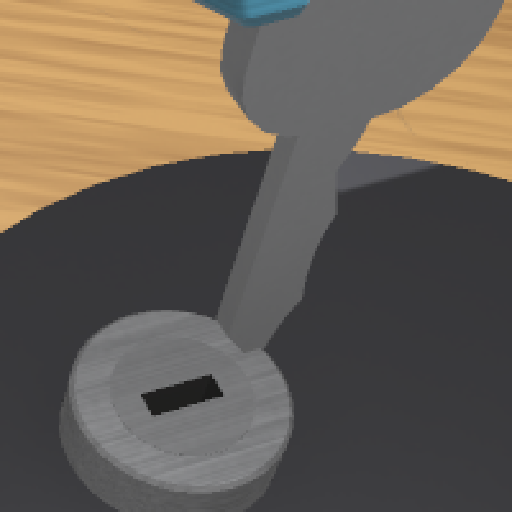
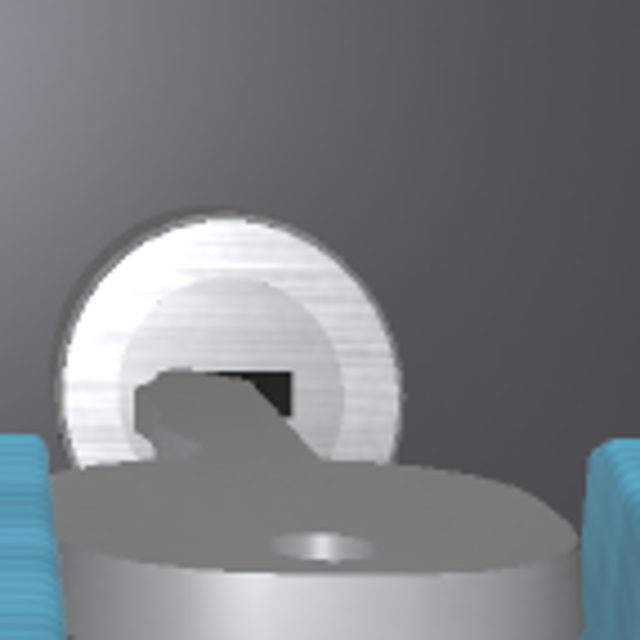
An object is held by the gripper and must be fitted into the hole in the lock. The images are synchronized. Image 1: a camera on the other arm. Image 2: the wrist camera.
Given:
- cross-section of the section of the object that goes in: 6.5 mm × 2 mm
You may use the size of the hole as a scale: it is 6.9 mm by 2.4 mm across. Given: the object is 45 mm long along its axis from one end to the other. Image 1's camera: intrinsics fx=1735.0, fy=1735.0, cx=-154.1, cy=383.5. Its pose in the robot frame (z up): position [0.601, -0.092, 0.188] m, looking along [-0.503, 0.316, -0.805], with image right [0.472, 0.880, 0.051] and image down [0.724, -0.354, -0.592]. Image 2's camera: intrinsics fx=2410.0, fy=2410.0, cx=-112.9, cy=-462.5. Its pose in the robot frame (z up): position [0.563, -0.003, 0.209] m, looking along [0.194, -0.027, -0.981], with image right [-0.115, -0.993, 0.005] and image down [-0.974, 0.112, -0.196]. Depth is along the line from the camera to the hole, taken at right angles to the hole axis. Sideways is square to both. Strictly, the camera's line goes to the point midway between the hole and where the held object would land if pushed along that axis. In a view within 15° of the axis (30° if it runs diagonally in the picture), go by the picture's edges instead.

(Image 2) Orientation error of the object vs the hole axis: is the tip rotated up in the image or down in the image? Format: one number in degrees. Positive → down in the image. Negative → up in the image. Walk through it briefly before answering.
Tip at (178,391)
30 mm back along its center line: (271,519)
If it were straight, that would be at (271,505)
The difference has a component of 14.8 px down in the image
At about 26.55 px/mm, that's 14.8 / 26.55 = 0.6 mm
Its tail end leans asin(0.6 / 30) = 1° that way, so its tip points up in the image
Final answer: -1

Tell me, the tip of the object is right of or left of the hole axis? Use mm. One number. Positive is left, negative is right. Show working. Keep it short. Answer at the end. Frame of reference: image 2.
Tip at (178,391), hole at (231,394)
Gap along the axis ≈ 7.4 mm
Pushed straight in, it lands at (162,371)
Its miss has a component of 68.3 px left
Scale that way ≈ 18.12 px/mm
Offset = 68.3 / 18.12 = 3.8 mm
Final answer: +3.8

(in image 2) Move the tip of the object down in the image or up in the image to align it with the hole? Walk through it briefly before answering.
Tip at (178,391), hole at (231,394)
Gap along the axis ≈ 7.4 mm
Pushed straight in, it lands at (162,371)
Its miss has a component of 23.2 px up in the image
Scale that way ≈ 19.03 px/mm
Offset = 23.2 / 19.03 = 1.2 mm
Final answer: Down
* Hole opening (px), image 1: (182,395)
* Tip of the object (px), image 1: (248,341)
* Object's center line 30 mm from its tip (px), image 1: (349,65)
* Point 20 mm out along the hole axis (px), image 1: (236,240)
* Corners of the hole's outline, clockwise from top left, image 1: (139,394), (211,374), (224,396), (152,416)
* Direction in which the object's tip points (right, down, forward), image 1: [-0.05, 0.61, 0.79]
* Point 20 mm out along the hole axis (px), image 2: (292,459)
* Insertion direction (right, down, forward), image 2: [0.00, 0.20, 0.98]
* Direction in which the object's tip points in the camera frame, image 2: [0.00, 0.18, 0.98]
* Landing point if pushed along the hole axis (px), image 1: (227,394)

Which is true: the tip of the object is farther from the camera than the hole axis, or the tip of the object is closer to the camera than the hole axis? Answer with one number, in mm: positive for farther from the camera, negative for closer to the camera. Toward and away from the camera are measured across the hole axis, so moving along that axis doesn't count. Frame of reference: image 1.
+1.8

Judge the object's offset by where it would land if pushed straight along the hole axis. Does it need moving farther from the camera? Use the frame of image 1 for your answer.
No.
